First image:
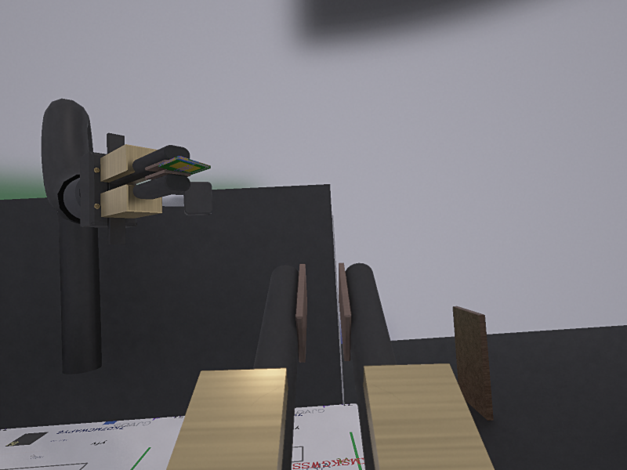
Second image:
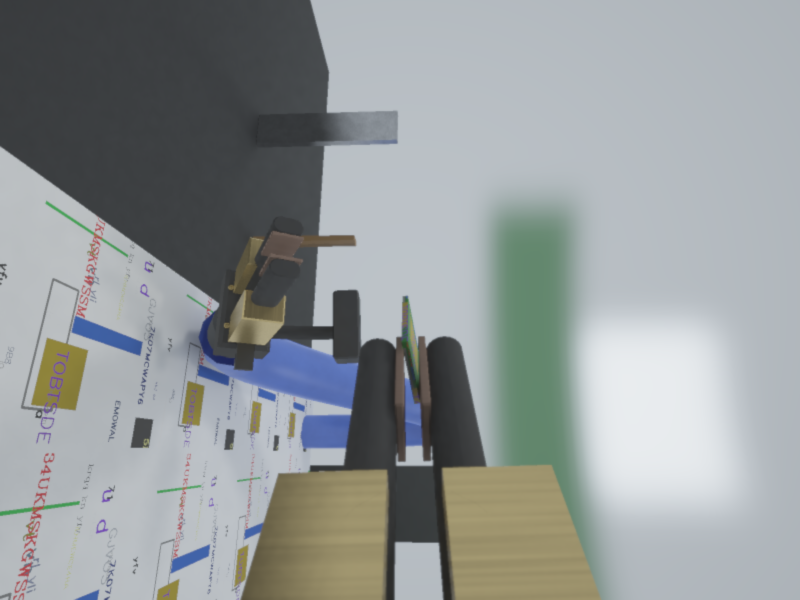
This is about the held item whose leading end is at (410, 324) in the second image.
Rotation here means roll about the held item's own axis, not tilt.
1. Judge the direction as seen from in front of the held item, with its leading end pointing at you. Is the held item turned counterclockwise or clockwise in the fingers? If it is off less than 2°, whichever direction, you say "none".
Clockwise

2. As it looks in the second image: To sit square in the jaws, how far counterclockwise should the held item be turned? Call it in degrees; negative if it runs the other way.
-8

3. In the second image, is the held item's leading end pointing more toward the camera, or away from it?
Away

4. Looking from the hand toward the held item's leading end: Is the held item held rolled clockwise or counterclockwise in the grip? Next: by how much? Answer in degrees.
8° counterclockwise

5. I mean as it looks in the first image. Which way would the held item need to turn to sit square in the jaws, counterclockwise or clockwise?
Counterclockwise
